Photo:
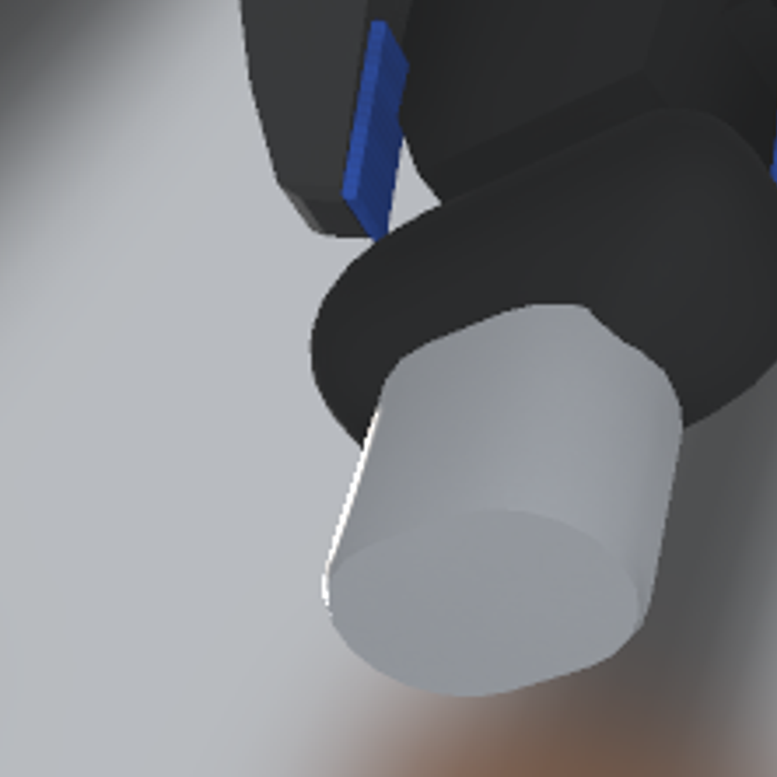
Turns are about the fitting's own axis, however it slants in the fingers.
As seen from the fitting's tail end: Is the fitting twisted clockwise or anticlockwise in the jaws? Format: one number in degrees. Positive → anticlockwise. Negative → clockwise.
-27.6
